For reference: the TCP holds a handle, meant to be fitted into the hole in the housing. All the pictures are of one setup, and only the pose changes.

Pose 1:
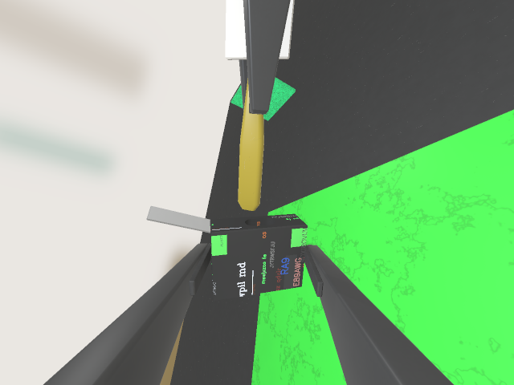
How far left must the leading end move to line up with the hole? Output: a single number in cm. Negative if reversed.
-0.67

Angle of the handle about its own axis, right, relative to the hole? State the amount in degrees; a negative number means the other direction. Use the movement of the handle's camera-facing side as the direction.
-32

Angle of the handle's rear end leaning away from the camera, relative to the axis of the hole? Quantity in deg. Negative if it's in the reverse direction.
-1

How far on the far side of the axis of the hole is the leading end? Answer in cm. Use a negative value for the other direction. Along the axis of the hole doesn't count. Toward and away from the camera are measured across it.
0.33

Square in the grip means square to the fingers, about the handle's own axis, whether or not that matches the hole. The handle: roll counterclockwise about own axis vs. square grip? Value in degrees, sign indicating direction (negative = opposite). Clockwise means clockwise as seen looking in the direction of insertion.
-32
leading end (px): [248, 209]
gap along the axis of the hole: 0.60 cm

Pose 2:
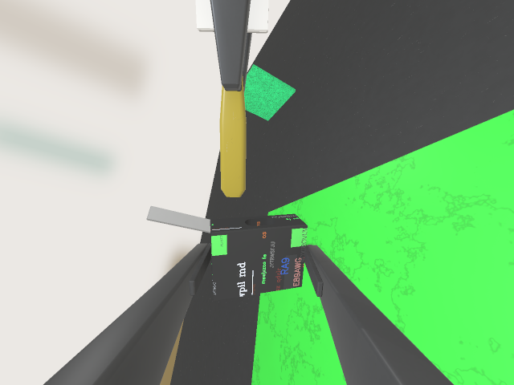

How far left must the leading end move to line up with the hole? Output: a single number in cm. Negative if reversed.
-1.46

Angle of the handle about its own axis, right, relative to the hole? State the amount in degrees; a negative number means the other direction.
-16

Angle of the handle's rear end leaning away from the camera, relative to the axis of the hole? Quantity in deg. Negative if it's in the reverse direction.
0

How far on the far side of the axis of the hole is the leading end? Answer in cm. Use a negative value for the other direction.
-0.16

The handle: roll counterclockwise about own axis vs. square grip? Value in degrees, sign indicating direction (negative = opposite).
0
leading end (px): [233, 196]
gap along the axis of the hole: 1.49 cm

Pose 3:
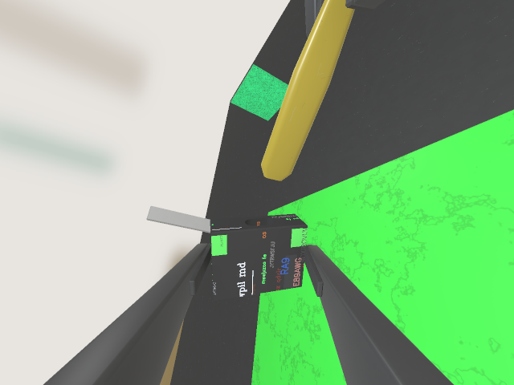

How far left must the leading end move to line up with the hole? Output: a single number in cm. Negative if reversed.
0.50

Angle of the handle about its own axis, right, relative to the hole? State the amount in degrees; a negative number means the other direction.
-4

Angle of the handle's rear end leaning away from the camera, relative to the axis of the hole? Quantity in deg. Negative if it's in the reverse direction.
-12

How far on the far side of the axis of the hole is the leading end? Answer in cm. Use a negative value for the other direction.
-2.68
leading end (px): [272, 177]
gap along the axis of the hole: 3.06 cm

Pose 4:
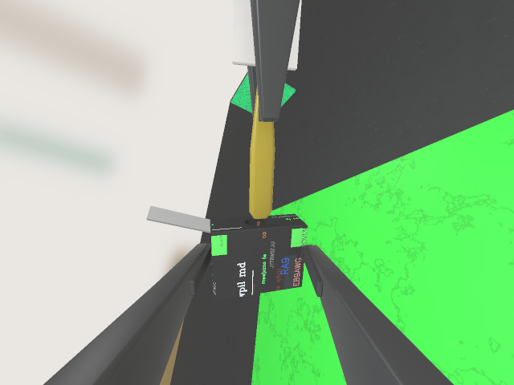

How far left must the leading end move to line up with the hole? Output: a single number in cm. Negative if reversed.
0.00

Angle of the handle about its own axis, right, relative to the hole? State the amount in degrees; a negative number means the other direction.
0

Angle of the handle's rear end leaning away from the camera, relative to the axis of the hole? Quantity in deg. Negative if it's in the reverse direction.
0

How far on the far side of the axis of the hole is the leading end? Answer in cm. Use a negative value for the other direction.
0.00

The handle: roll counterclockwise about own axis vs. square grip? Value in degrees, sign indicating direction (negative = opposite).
0
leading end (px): [260, 217]
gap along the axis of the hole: 0.24 cm

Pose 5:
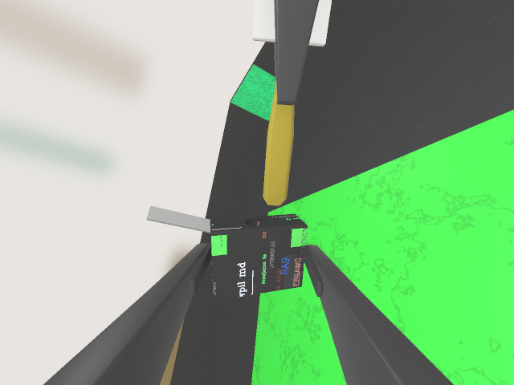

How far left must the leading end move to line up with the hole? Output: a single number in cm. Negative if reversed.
0.71

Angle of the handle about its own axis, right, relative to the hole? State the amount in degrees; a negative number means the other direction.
-11

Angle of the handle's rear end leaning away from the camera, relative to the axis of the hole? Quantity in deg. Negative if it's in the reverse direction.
-6

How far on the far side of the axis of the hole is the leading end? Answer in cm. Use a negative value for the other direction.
0.07

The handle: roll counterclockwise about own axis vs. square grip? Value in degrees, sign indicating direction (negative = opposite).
4
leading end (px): [274, 204]
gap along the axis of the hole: 1.02 cm

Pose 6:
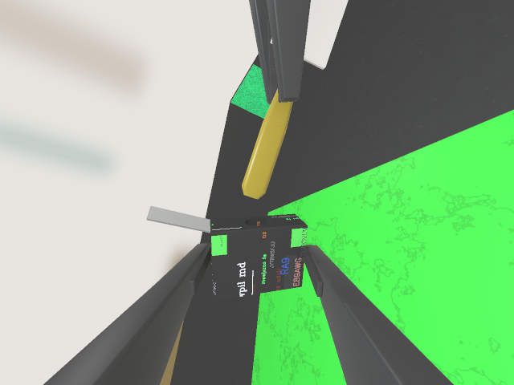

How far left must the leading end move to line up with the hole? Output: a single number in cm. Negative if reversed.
-0.53

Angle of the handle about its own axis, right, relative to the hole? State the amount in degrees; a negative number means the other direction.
-4

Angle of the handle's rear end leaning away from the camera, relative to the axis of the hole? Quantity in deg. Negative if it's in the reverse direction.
14

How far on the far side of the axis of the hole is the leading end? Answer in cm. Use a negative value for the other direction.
-0.63

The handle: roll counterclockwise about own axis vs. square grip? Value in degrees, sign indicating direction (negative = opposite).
-7
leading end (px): [250, 197]
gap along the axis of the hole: 1.60 cm

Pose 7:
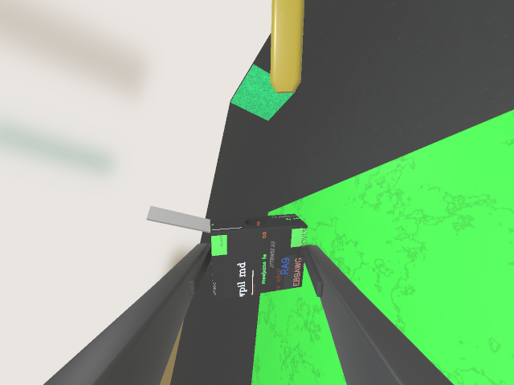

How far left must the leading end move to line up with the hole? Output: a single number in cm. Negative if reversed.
0.91

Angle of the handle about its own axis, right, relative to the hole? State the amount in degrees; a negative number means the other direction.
-25

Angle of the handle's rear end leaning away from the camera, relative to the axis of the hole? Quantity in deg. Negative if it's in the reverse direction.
4

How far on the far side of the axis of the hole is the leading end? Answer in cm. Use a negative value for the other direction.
-1.18
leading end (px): [285, 92]
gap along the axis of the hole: 6.41 cm

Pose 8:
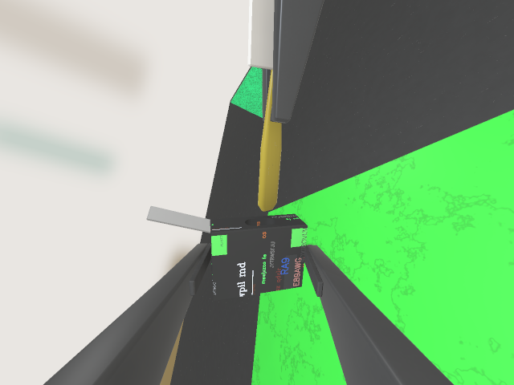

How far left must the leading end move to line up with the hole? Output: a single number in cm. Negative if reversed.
0.36

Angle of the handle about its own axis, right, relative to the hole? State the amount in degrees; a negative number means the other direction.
19

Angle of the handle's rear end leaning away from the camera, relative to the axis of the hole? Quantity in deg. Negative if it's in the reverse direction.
-6

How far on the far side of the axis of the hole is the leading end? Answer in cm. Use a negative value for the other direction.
1.23

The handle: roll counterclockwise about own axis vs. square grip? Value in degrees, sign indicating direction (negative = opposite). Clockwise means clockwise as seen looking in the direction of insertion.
19
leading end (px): [267, 209]
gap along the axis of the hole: 0.28 cm
